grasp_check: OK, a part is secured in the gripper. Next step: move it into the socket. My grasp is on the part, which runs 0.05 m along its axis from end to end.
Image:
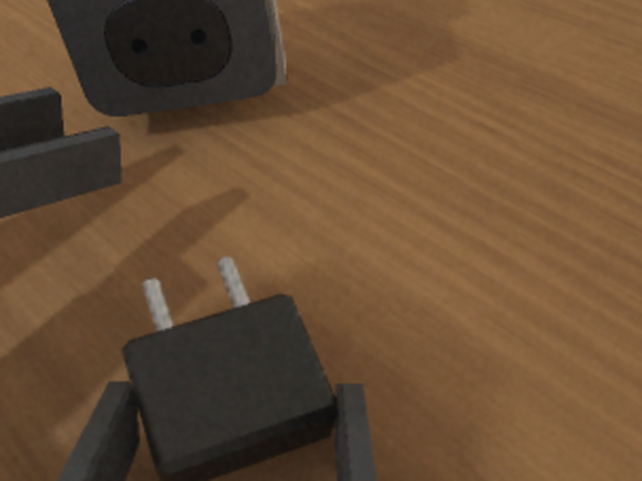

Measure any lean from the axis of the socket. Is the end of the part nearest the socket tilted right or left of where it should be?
left
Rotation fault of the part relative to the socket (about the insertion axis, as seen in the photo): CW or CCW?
CW
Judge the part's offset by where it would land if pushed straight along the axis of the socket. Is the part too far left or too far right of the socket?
right
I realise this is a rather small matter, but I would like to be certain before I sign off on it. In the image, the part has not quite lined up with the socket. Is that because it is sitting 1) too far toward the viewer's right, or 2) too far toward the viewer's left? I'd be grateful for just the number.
1
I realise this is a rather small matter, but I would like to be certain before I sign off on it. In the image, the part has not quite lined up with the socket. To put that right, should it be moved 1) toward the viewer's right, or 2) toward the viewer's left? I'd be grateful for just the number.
2
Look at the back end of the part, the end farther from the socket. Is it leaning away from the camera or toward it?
Away
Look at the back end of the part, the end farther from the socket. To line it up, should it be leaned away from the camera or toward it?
Toward it
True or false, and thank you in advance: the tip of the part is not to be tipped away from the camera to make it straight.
False
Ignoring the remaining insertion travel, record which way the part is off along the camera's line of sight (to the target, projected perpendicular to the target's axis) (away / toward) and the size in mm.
Away, 11.3 mm
